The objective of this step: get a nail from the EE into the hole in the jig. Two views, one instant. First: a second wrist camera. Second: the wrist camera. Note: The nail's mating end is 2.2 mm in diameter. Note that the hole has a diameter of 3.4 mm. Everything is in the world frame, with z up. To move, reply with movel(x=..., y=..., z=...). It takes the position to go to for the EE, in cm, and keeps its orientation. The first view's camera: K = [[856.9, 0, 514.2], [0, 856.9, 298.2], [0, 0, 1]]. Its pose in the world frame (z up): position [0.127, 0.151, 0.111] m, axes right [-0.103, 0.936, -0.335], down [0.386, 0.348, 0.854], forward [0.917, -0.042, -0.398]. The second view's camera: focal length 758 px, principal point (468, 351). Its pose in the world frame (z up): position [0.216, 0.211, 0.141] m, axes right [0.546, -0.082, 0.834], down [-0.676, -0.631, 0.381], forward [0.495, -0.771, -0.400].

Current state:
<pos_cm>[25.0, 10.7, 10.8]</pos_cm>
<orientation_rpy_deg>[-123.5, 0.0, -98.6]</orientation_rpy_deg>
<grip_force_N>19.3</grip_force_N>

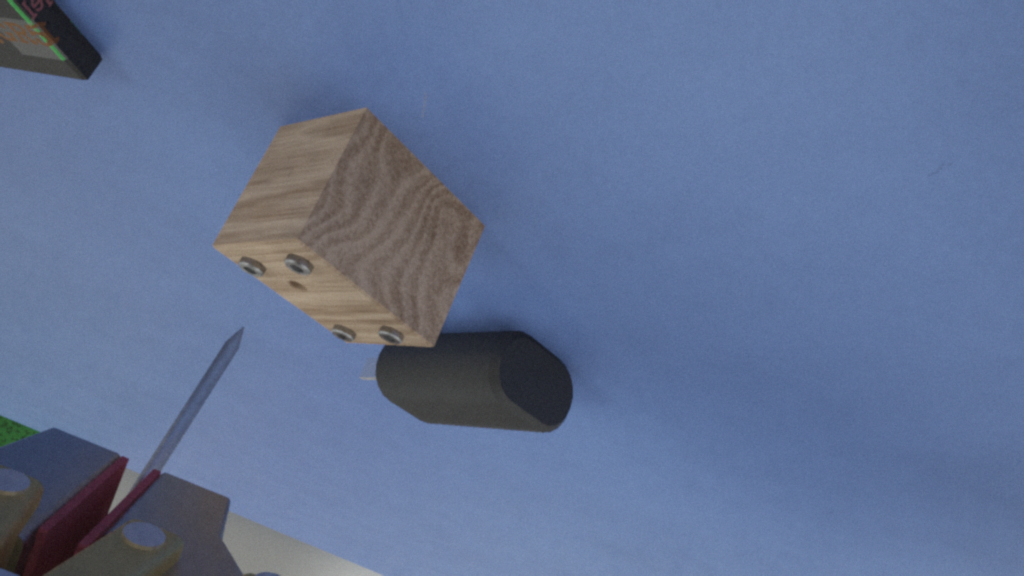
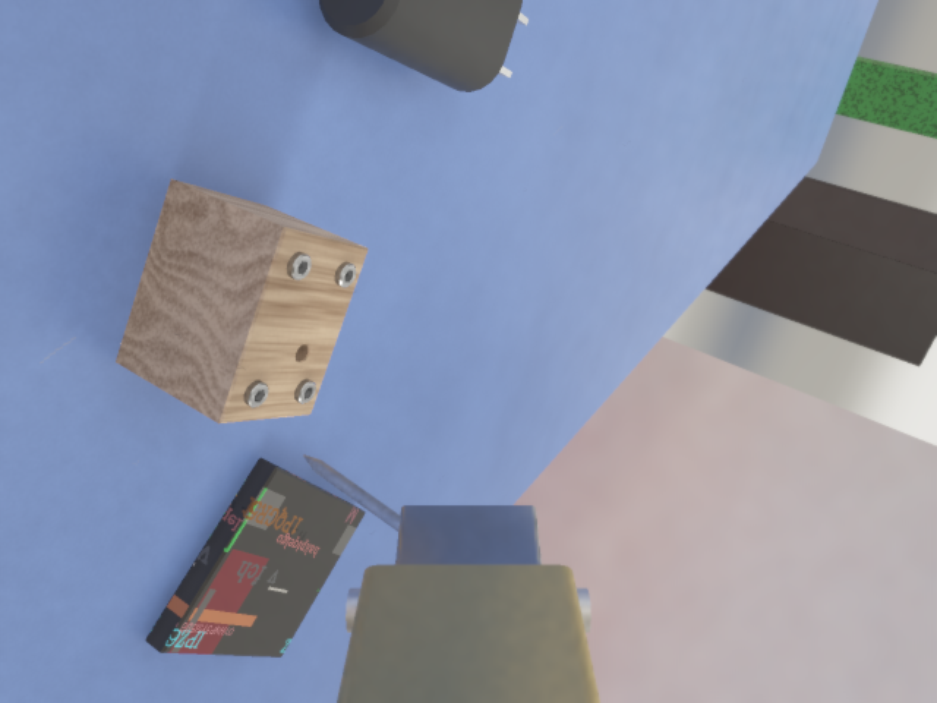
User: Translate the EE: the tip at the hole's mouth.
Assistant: movel(x=26.6, y=10.6, z=9.3)
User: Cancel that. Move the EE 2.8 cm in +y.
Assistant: movel(x=25.0, y=13.5, z=10.8)
